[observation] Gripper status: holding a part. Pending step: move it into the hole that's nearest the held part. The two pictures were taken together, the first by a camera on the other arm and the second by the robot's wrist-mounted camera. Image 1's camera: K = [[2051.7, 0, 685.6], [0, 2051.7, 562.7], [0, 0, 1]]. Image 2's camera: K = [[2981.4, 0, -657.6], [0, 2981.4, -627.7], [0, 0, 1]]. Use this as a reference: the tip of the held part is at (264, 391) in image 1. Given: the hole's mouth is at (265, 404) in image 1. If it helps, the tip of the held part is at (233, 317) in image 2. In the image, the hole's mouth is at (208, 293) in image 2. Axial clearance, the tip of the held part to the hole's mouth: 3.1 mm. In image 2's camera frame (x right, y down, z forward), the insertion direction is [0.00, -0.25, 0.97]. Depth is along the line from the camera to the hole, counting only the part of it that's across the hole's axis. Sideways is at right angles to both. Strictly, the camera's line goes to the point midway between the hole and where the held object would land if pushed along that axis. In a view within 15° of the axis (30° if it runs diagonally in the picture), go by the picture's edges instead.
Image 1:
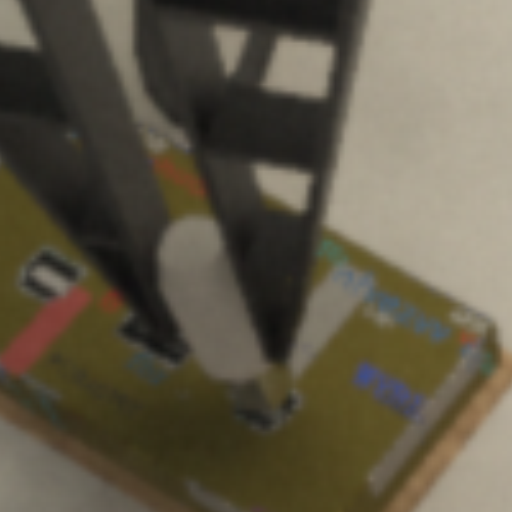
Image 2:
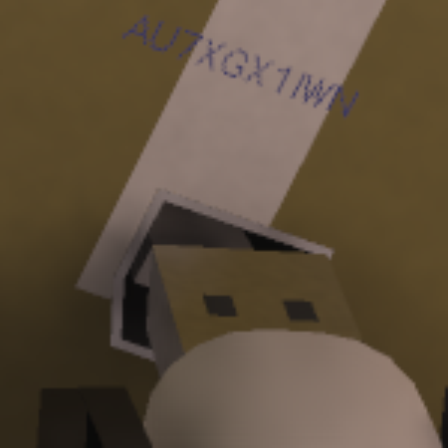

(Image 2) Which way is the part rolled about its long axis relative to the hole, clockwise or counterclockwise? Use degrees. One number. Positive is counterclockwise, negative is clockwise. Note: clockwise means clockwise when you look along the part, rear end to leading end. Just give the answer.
21
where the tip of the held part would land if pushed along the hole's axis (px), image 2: (214, 281)
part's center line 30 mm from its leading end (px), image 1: (206, 274)
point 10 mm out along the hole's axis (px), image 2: (270, 415)
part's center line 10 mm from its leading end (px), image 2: (272, 434)
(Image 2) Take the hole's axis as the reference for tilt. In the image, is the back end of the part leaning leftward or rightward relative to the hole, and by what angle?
Leftward, 5°
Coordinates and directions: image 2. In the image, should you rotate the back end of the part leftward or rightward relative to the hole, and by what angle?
Rightward, 5°
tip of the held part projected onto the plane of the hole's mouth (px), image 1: (268, 401)
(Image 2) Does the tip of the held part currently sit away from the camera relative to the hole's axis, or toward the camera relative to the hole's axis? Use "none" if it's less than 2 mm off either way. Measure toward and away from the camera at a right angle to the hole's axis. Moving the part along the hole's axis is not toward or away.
none
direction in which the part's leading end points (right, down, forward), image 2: [0.12, -0.20, 0.97]
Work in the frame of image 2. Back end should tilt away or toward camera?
away
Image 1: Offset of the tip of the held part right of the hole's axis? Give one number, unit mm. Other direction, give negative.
1
